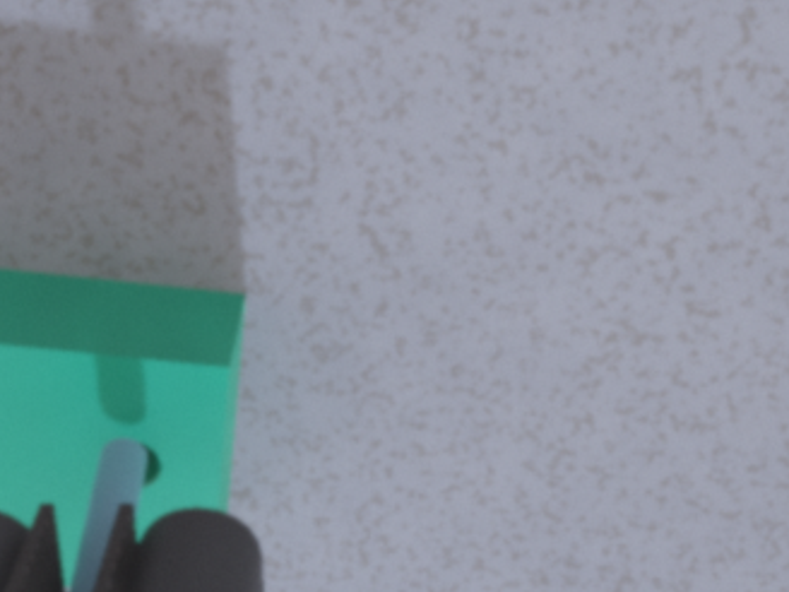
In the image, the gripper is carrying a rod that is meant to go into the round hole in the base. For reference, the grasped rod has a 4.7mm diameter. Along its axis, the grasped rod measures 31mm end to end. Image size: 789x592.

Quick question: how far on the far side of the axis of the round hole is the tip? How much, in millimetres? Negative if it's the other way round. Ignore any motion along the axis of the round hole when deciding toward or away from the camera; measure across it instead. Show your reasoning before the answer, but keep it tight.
Tip at [123, 457], round hole at [132, 465]
Gap along the axis ≈ 2.1 mm
Pushed straight in, it lands at [128, 442]
Its miss has a component of 20.8 px to the near side
Scale that way ≈ 7.79 px/mm
Offset = 20.8 / 7.79 = 2.7 mm
So: -2.7
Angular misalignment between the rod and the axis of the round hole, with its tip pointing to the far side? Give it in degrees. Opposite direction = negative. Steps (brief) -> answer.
Tip at [123, 457]
10 mm back along its center line: [108, 531]
If it were straight, that would be at [98, 532]
The difference has a component of 2.9 px to the near side
At about 8.43 px/mm, that's 2.9 / 8.43 = 0.3 mm
Its back end leans asin(0.3 / 10) = 2° that way, so its tip points to the far side
So: 2
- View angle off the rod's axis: 41°
